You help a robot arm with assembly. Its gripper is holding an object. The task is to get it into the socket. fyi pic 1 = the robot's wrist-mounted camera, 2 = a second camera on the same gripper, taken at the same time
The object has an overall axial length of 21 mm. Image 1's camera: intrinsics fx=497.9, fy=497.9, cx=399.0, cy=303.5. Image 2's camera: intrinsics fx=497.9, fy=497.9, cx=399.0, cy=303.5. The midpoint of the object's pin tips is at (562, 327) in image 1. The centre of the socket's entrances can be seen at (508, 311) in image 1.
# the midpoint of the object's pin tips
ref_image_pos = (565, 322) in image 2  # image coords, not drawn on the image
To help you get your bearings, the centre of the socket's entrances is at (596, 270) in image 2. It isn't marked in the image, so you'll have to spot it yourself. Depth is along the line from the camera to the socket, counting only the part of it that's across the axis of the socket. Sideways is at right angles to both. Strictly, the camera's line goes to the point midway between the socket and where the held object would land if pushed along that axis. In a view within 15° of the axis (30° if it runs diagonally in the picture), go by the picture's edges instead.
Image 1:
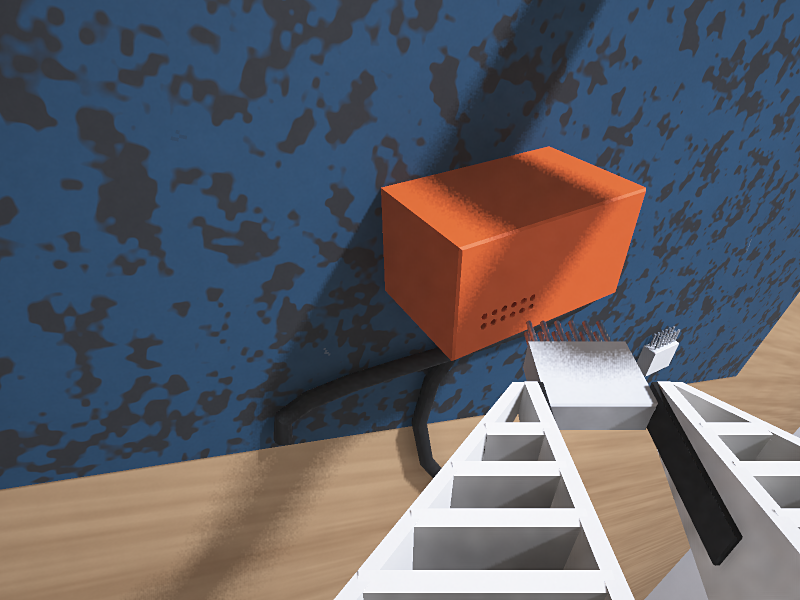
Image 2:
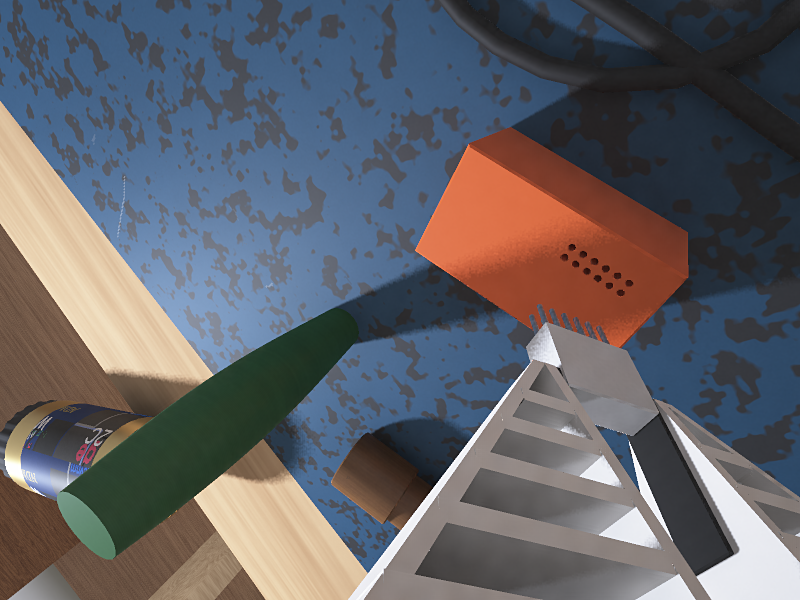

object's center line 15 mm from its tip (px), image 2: (590, 383)
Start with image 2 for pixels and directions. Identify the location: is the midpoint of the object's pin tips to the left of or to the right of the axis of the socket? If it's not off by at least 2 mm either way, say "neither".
neither
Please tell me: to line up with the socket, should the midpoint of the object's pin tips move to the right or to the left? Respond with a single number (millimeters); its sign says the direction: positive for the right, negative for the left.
1
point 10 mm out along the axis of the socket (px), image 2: (588, 289)
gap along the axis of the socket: 14 mm
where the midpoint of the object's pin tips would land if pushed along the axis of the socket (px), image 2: (579, 292)
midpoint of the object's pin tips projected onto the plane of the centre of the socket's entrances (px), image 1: (511, 289)
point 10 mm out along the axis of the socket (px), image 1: (541, 338)
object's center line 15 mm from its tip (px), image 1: (586, 389)
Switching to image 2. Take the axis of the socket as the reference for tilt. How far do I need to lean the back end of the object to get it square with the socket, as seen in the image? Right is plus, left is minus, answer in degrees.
-29°
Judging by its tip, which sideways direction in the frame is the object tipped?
Left
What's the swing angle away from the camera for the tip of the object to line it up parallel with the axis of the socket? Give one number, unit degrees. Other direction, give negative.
7
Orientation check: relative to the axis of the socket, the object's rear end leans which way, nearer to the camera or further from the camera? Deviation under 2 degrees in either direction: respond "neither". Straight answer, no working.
further
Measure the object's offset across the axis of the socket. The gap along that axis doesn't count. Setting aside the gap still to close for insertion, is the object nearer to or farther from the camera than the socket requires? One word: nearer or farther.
farther
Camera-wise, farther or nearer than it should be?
Farther
